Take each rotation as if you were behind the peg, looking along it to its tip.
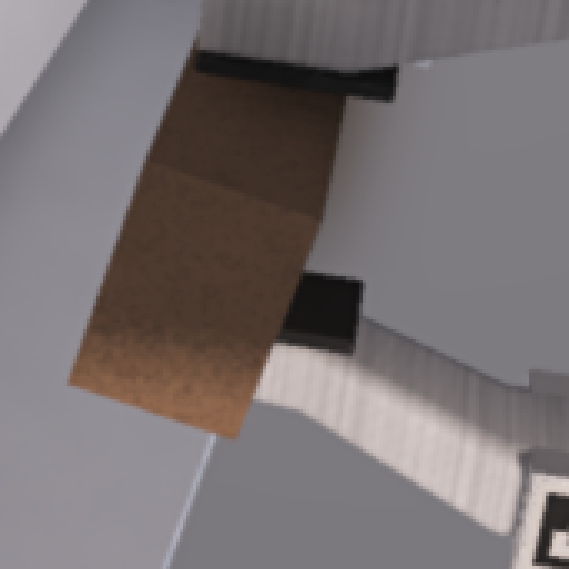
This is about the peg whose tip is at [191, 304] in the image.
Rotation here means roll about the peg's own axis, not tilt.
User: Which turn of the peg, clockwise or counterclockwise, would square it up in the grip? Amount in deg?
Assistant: clockwise, 11°
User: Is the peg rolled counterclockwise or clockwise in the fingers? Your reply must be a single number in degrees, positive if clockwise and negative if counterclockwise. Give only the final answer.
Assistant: -11
